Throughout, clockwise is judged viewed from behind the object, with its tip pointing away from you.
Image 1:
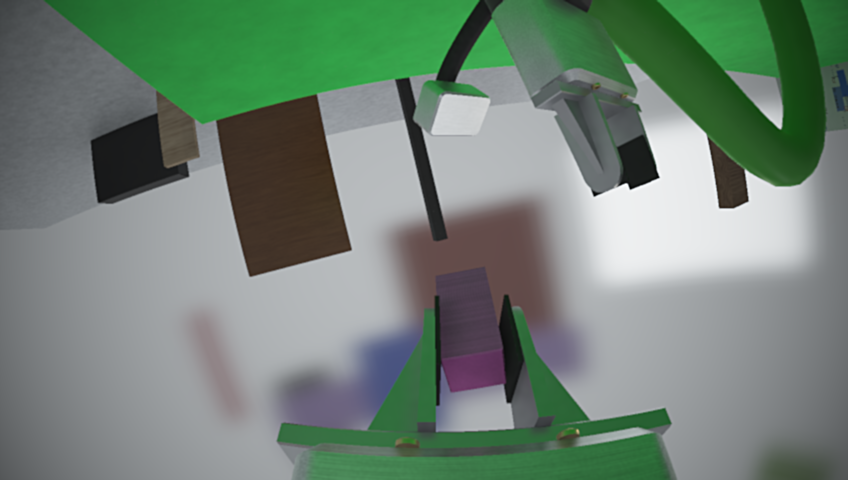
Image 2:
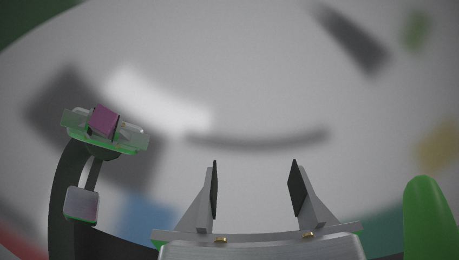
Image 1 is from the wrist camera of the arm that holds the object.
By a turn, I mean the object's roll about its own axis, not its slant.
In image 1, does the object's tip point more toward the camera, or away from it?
Away
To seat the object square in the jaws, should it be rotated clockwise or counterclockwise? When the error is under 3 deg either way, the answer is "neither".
Clockwise
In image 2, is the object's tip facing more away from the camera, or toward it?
Toward
